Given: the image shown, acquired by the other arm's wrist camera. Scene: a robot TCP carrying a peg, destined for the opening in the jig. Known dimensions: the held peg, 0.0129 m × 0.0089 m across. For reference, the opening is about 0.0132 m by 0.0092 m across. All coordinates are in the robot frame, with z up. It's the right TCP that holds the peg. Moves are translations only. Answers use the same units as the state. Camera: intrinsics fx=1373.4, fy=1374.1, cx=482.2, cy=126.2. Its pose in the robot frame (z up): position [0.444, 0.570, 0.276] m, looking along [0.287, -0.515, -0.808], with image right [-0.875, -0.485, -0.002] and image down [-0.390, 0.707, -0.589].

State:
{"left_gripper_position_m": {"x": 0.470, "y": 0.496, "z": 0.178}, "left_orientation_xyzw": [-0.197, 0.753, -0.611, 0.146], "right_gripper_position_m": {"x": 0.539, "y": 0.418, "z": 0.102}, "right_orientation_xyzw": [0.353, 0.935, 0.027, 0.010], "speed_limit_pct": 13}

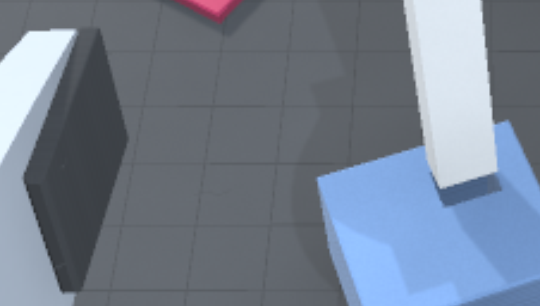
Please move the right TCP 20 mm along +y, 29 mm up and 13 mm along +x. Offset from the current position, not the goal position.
{"x": 0.013, "y": 0.020, "z": 0.029}
